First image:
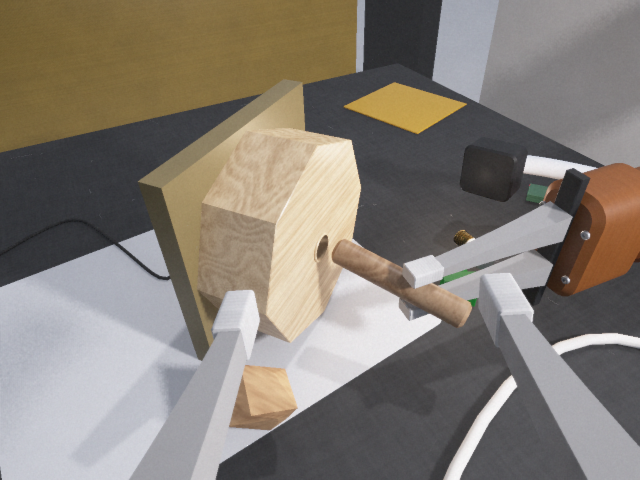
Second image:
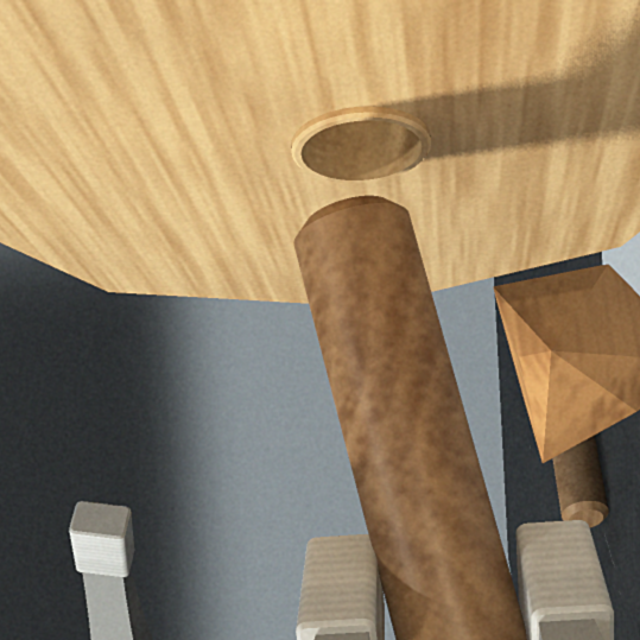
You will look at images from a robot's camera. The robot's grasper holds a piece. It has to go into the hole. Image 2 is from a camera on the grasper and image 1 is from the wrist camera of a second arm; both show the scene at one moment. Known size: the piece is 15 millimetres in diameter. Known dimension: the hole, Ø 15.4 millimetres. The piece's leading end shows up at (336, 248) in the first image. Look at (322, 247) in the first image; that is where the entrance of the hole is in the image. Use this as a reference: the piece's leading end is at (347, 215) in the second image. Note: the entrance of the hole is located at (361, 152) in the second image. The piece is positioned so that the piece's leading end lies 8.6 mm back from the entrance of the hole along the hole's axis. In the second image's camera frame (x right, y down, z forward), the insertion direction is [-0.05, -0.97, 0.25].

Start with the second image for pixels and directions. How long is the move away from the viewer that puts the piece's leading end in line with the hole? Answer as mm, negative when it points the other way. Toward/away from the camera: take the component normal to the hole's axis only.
-0.1

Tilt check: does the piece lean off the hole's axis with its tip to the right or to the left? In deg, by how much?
Left, 11.2 degrees

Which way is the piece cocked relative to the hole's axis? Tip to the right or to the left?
Left

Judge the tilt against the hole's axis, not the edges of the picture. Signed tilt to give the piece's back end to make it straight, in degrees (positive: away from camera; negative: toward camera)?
-3.8°

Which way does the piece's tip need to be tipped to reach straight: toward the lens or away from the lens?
Away from the lens, by 3.8°.
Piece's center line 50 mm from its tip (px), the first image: (417, 291)
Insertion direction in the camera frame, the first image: [-0.90, -0.26, 0.35]
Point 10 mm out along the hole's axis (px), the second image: (365, 224)
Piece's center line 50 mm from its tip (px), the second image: (453, 606)
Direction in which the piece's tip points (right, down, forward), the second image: [-0.25, -0.95, 0.19]
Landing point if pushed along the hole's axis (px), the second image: (344, 153)
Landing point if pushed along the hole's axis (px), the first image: (322, 244)

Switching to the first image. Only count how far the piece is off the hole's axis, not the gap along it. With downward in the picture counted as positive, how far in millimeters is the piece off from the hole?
-1.6 mm
